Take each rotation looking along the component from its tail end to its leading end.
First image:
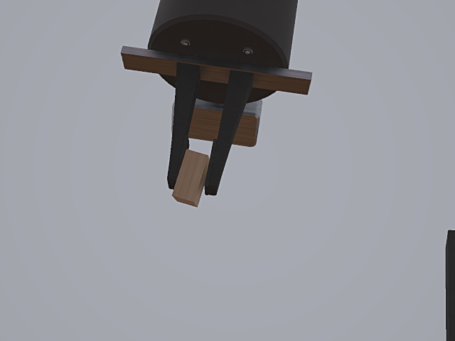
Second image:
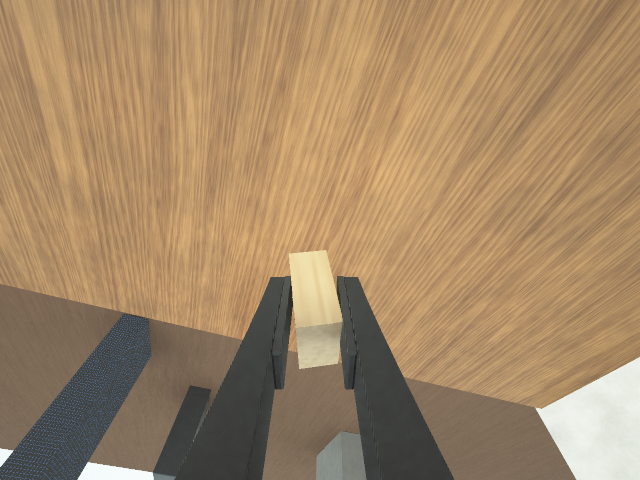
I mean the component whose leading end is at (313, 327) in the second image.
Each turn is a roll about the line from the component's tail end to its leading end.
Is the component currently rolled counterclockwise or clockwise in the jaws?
counterclockwise
